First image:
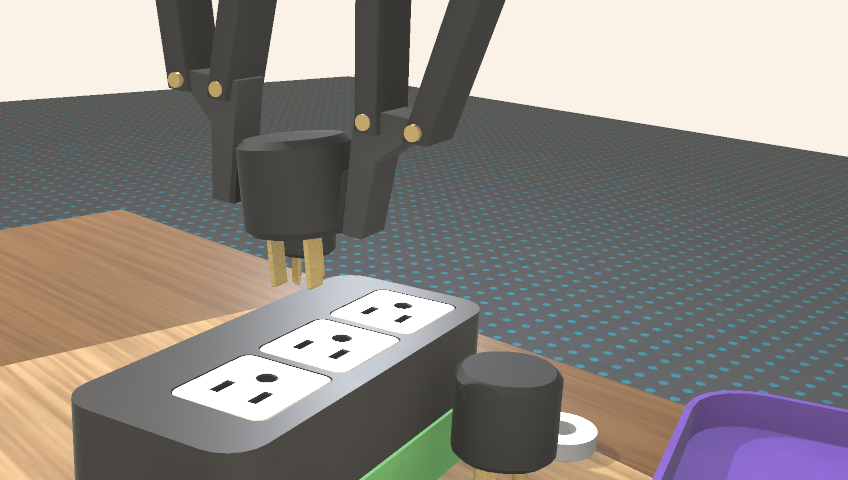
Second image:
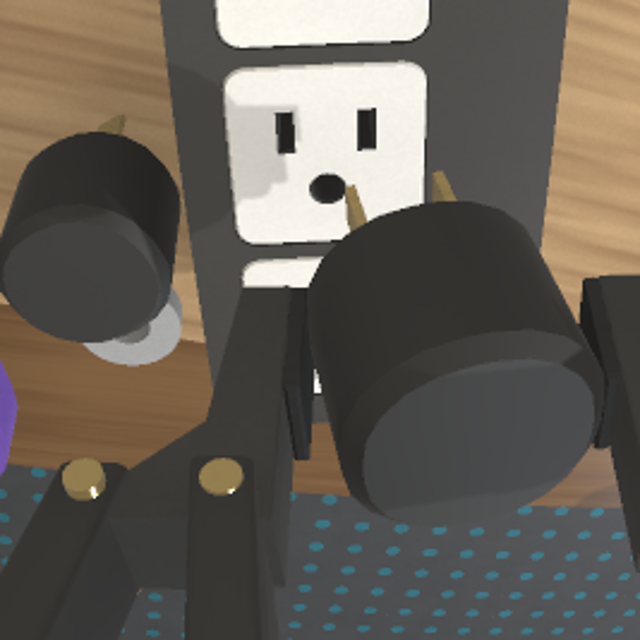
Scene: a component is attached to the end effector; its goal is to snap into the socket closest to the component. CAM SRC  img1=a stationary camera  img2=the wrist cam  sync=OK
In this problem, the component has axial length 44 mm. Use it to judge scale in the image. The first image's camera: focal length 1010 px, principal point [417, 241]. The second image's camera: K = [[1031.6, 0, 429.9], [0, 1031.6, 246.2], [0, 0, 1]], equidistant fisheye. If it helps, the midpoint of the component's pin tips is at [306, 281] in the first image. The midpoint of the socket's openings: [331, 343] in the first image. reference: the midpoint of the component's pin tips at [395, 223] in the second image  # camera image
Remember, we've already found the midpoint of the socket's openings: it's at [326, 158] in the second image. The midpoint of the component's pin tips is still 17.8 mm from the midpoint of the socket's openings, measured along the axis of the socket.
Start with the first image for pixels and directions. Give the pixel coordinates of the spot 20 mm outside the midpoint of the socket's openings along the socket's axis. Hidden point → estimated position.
[332, 280]

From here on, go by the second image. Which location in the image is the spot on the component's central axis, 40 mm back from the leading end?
[472, 425]

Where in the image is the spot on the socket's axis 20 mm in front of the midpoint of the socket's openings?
[332, 235]

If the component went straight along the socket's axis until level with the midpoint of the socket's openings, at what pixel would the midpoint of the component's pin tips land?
[385, 155]

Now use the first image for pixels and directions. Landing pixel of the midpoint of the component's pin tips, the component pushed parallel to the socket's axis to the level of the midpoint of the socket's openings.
[305, 337]

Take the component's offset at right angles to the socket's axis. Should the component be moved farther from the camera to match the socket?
No

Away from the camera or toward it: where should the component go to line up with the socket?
Toward it

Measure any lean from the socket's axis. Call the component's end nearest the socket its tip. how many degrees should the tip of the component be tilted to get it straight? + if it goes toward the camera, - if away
-5°

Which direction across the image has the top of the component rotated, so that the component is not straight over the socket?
Left

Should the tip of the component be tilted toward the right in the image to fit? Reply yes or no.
no

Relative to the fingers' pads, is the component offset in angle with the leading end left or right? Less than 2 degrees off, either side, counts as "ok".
Right

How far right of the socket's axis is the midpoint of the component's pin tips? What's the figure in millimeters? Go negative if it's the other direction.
-7.7

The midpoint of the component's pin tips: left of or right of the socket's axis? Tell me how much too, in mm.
Left, 7.7 mm

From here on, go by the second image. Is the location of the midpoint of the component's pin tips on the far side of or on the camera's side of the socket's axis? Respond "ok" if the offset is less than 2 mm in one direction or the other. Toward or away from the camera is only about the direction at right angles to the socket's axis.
ok

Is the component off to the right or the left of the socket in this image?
The right

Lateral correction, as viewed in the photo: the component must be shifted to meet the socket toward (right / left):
Left
